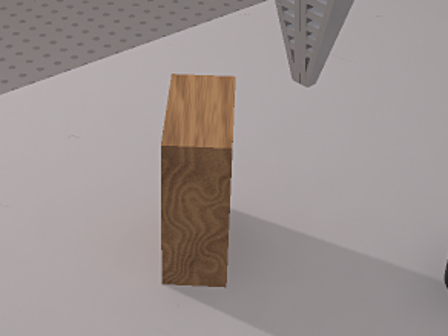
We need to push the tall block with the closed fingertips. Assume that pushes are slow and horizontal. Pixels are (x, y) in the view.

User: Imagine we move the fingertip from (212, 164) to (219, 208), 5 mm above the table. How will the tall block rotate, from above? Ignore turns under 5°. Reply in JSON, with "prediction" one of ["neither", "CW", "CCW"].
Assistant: {"prediction": "CW"}

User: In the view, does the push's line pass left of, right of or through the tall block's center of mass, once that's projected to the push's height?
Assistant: Right of it

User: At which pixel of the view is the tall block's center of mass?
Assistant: (198, 179)

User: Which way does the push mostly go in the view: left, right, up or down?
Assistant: down
